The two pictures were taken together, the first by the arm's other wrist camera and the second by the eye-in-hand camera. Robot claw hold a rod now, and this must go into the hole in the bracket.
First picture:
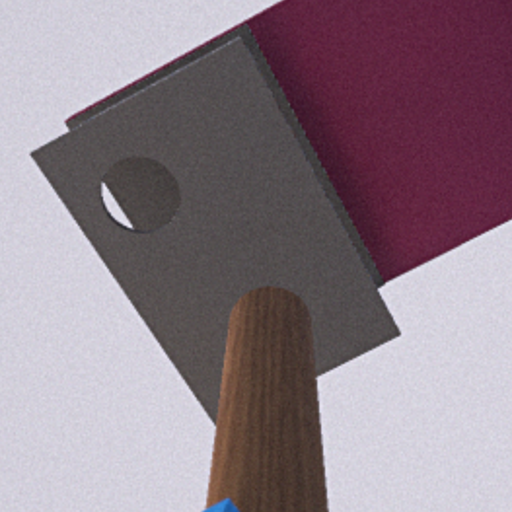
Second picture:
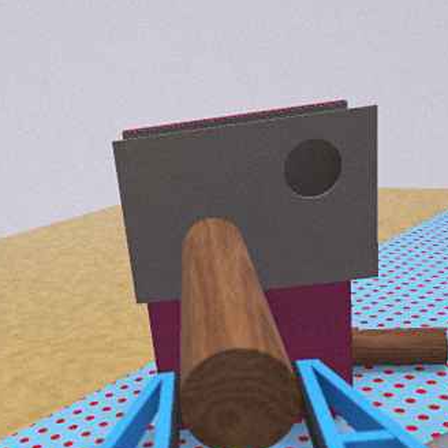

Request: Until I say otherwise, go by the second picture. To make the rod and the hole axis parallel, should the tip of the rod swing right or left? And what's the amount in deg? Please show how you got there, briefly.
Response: Tip at [213, 248]
50 mm back along its center line: [221, 296]
If it were straight, that would be at [221, 296]
The difference has a component of 0.0 px right
At about 3.88 px/mm, that's 0.0 / 3.88 = 0.0 mm
Its back end leans asin(0.0 / 50) = 0° that way
Final answer: 0 degrees
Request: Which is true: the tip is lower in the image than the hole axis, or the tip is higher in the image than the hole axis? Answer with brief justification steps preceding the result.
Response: Tip at [213, 248], hole at [313, 168]
Gap along the axis ≈ 27.6 mm
Pushed straight in, it lands at [209, 230]
Its miss has a component of 62.8 px down in the image
Scale that way ≈ 2.73 px/mm
Offset = 62.8 / 2.73 = 23.0 mm
Final answer: Lower
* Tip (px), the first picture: [270, 324]
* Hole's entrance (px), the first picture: [140, 195]
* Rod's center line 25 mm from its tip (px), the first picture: [269, 368]
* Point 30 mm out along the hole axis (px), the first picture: [122, 229]
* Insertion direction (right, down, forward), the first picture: [-0.10, -0.40, 0.91]
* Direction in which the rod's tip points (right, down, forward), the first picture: [-0.10, -0.40, 0.91]
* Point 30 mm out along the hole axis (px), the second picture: [331, 181]
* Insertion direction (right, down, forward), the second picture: [0.05, -0.36, 0.93]
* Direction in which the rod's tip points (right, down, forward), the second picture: [0.05, -0.36, 0.93]
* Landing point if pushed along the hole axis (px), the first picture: [271, 286]
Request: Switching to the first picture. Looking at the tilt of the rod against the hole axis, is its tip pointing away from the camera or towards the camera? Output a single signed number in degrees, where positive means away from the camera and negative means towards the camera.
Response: 0
